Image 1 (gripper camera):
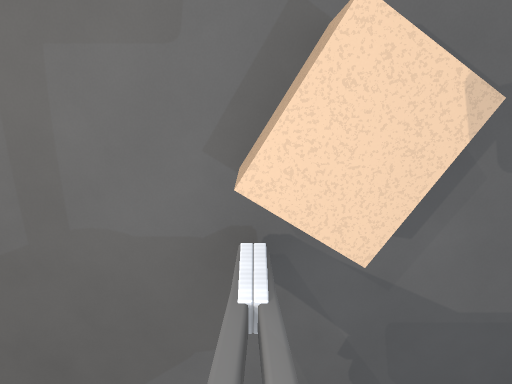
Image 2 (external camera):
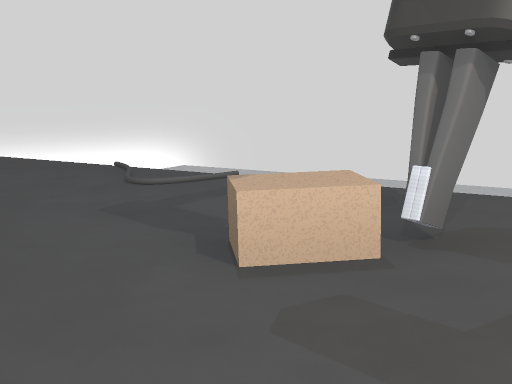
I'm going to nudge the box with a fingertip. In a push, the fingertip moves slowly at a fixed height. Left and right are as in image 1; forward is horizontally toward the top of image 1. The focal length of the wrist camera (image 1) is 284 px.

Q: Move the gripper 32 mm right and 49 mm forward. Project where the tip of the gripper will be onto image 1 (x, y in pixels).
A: (327, 155)

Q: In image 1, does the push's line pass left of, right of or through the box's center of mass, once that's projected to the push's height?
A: Through it

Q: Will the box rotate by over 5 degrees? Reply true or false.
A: false
